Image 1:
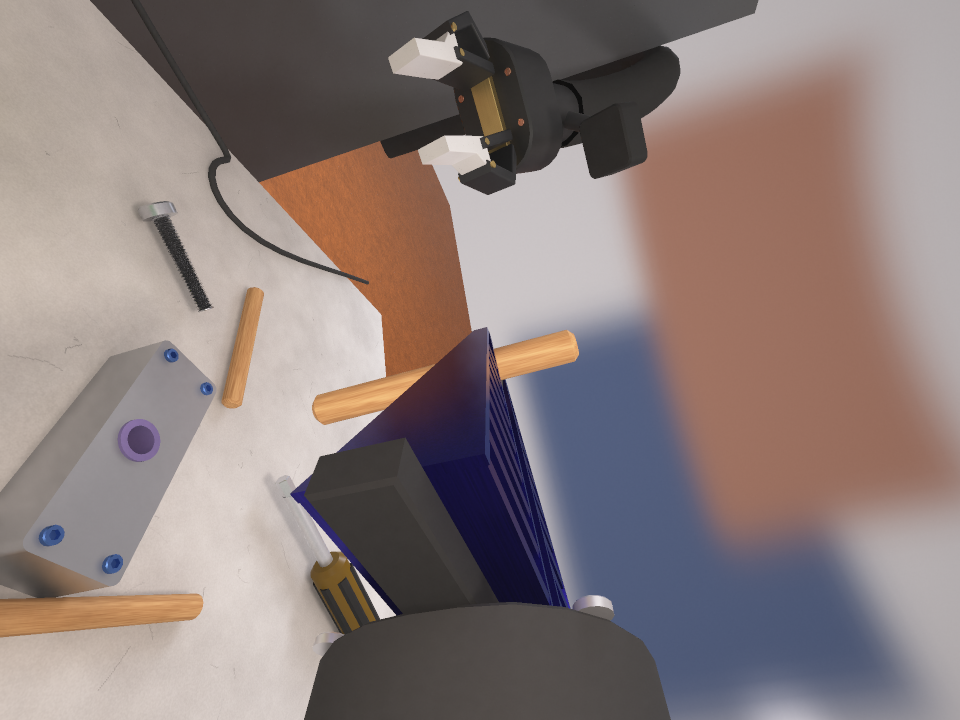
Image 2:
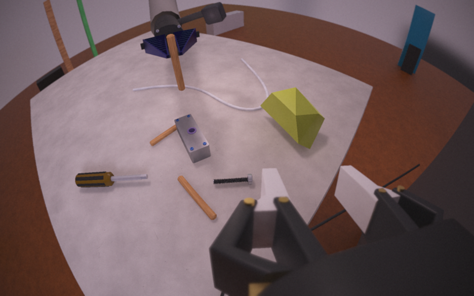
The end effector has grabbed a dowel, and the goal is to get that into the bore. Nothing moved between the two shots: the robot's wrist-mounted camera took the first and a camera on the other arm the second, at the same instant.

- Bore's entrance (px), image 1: (141, 439)
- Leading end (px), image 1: (317, 410)
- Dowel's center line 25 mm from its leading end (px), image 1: (392, 391)
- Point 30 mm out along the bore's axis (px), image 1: (215, 421)
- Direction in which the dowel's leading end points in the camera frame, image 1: [-0.96, 0.25, 0.10]
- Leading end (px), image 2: (182, 89)
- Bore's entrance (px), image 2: (191, 130)
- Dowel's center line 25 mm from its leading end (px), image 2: (178, 74)
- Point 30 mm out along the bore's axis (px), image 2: (188, 115)
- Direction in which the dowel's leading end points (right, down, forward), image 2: [0.03, 0.63, 0.78]
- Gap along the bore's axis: 71.5 mm
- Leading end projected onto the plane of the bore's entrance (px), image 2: (190, 126)
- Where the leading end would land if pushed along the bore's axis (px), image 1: (126, 458)
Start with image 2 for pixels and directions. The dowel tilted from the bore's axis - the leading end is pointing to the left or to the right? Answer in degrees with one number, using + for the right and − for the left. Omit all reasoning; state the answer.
1
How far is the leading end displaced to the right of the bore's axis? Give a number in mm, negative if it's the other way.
-0.4
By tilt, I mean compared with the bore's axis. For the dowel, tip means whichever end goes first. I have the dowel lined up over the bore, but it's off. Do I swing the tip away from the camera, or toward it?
Toward the camera.
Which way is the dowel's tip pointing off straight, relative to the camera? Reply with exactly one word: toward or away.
away
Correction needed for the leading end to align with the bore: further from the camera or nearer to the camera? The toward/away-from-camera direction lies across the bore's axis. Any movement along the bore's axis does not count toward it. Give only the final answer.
Nearer
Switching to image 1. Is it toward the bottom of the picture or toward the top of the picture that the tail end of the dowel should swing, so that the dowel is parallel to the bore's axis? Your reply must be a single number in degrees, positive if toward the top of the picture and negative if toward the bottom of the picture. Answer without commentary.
0
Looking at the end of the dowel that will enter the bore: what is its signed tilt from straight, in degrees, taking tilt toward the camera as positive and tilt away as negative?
3°
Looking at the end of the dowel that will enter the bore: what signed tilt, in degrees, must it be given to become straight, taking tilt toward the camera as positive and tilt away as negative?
-3°
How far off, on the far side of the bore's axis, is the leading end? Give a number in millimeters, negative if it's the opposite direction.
-7.1
